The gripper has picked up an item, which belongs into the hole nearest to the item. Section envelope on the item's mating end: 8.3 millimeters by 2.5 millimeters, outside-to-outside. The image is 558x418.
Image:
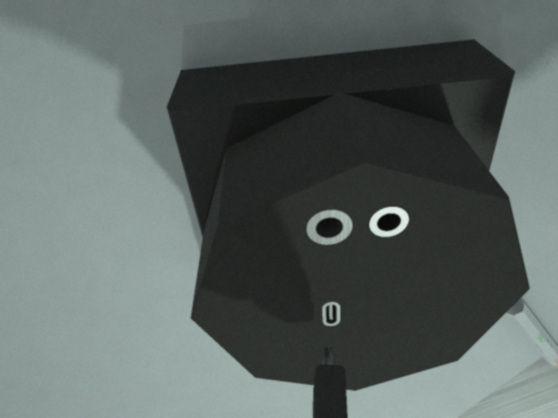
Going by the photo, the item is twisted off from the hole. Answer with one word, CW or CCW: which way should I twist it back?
CCW

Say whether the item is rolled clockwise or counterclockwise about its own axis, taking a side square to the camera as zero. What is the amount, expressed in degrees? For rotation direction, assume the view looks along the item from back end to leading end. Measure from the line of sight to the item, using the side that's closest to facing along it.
clockwise, 5°

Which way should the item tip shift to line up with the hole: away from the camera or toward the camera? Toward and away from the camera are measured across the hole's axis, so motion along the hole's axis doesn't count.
toward

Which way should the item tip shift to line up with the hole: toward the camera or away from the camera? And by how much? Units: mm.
toward, 3.4 mm

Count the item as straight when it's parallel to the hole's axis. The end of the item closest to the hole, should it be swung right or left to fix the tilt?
It should be swung left.

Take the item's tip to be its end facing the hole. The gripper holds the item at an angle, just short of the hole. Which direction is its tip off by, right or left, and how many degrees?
Right, 6 degrees

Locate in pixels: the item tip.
[328, 354]

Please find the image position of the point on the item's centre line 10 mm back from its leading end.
[328, 390]

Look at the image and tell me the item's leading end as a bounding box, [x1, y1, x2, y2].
[322, 346, 333, 362]

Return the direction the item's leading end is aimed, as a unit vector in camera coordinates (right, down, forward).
[0.07, -0.65, 0.75]

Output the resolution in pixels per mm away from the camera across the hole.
2.2

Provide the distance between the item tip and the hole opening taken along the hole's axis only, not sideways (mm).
10.4 mm

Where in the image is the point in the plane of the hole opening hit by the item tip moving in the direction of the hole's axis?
[323, 322]
